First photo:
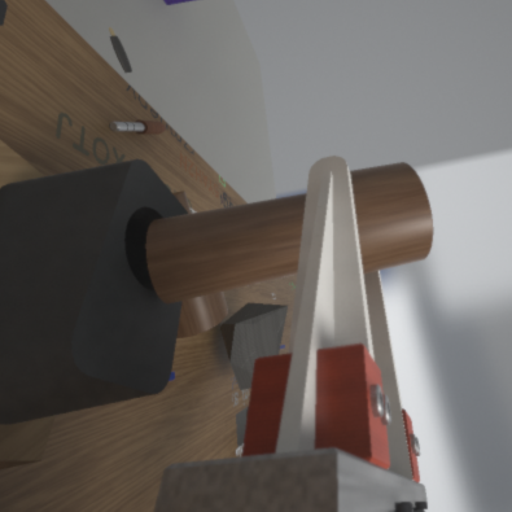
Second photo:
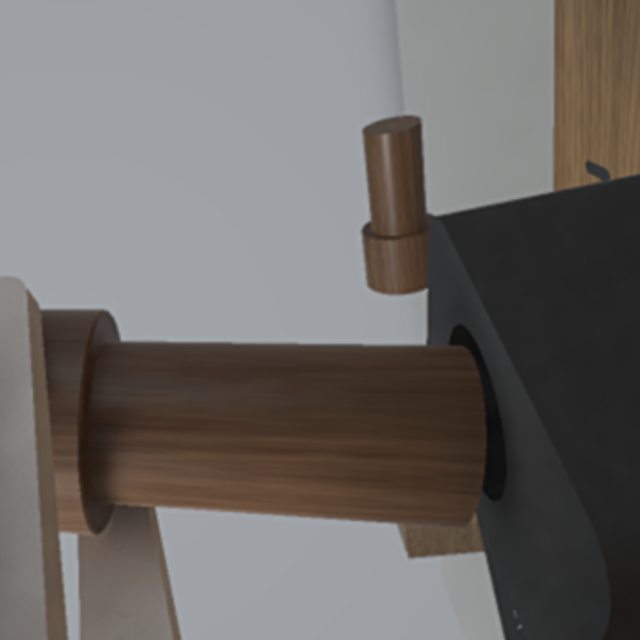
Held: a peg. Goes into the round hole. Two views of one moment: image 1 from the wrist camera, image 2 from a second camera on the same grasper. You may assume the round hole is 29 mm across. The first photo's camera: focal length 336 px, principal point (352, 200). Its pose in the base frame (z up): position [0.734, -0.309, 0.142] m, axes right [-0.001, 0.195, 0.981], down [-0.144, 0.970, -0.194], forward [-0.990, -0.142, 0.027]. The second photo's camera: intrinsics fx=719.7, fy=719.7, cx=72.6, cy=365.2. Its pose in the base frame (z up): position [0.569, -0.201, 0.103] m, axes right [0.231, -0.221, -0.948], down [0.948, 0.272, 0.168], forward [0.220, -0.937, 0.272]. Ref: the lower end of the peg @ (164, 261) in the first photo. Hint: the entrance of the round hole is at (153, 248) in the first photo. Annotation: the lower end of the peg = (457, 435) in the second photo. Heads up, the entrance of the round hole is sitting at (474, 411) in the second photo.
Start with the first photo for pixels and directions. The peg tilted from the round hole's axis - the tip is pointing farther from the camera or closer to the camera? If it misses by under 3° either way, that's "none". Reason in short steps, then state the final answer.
If it were straight, the peg would be seen about 61° from end-on
It's seen about 72° from end-on
Its tail end leans 72 - 61 = 11° farther from the camera, so its tip points closer to the camera
Answer: Closer
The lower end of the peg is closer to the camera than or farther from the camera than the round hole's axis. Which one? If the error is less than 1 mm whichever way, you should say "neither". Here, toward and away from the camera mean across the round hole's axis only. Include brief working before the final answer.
The first photo: tip at (164, 261), round hole at (153, 248)
The second photo: tip at (457, 435), round hole at (474, 411)
Let g be the gap along the axis, d the offset away from the first photo's camera, and s the offset downward in the first photo
s ≈ 5.1 mm
In the first photo it looks 2.4 mm out along the axis: 0.87 g + 0.5 d - 0.01 s = 2.4
In the second photo it looks 3.4 mm across the axis (down is positive): -0.96 d + 0.27 s = 3.4
Solving: g = 4.0 mm, d = -2.1 mm
Answer: Closer
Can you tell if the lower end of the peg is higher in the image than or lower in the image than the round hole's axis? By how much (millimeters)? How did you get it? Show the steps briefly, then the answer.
Tip at (164, 261), round hole at (153, 248)
Gap along the axis ≈ 4.0 mm
Pushed straight in, it lands at (152, 263)
Its miss has a component of 14.8 px down in the image
Scale that way ≈ 2.93 px/mm
Offset = 14.8 / 2.93 = 5.1 mm
Answer: 5.1 mm lower
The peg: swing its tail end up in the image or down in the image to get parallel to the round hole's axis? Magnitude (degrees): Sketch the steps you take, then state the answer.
Tip at (164, 261)
50 mm back along its center line: (309, 231)
If it were straight, that would be at (309, 232)
The difference has a component of 0.0 px up in the image
At about 2.81 px/mm, that's 0.0 / 2.81 = 0.0 mm
Its tail end leans asin(0.0 / 50) = 0° that way
Answer: 0°
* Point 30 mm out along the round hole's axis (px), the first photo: (239, 231)
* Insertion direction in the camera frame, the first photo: [-0.98, 0.19, -0.03]
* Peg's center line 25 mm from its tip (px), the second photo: (291, 429)
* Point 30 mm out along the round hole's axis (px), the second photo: (284, 437)
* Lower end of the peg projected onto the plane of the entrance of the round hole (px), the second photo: (485, 432)
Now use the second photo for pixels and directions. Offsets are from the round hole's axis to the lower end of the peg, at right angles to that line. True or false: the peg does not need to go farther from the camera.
False
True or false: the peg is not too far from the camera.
True
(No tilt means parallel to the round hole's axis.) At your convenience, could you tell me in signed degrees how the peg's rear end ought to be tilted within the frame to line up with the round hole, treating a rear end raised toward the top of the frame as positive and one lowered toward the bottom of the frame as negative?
-11°
